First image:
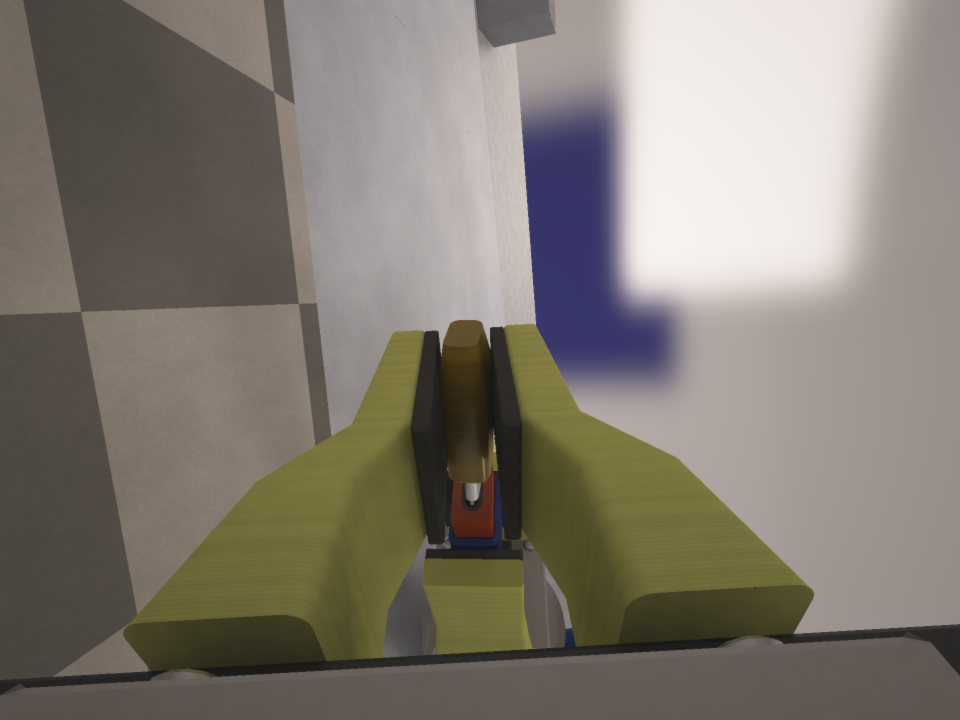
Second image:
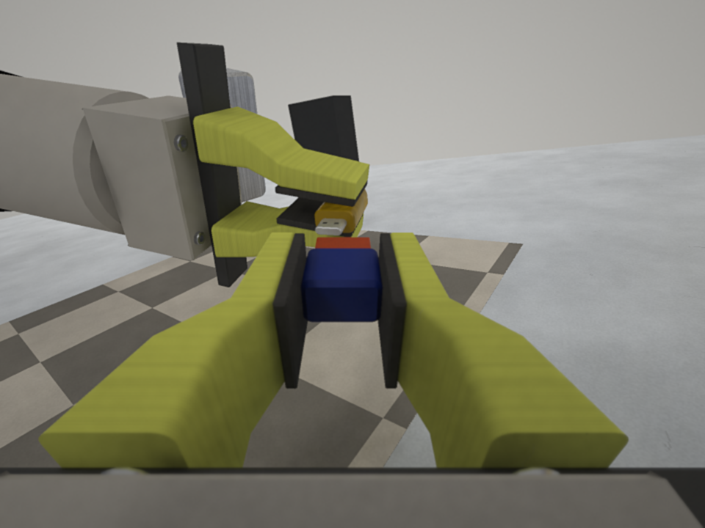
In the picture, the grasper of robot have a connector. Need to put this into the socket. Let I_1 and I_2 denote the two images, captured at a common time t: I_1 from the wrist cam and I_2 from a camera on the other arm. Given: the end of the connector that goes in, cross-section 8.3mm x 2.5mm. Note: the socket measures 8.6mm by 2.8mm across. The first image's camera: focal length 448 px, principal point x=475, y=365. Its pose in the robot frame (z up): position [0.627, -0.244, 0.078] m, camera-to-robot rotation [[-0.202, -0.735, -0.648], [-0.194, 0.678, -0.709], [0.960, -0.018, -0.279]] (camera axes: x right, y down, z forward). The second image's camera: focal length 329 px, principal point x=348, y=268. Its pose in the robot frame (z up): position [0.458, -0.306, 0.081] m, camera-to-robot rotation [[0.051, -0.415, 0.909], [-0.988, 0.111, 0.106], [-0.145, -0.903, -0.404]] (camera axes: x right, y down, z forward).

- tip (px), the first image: x=474, y=485
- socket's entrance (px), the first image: x=472, y=489
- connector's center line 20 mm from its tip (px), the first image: x=468, y=404
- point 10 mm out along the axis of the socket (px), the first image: x=468, y=464
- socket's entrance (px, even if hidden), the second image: x=343, y=251
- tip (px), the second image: x=327, y=231
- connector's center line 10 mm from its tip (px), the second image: x=336, y=218
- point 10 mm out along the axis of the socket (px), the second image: x=343, y=235
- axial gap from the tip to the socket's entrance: 9.6 mm
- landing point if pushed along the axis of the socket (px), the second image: x=326, y=246
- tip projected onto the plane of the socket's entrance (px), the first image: x=477, y=509
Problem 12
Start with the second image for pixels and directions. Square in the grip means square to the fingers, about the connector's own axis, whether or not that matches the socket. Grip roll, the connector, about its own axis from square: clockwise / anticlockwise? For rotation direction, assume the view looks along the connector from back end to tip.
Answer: clockwise
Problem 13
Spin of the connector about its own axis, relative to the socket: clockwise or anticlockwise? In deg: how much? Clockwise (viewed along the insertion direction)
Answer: 4° clockwise
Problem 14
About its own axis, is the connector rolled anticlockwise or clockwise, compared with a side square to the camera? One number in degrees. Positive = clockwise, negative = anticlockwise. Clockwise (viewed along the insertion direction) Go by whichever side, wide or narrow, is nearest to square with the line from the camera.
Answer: 36
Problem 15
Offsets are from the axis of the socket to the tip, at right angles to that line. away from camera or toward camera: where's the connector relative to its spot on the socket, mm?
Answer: toward camera, 1.0 mm
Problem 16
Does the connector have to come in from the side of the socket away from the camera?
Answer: No
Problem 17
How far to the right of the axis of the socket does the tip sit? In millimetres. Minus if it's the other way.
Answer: -4.9
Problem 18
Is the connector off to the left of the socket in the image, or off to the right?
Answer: It's off to the left.
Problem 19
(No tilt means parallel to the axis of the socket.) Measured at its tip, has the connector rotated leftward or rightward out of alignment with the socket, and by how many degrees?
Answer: Leftward, 14°
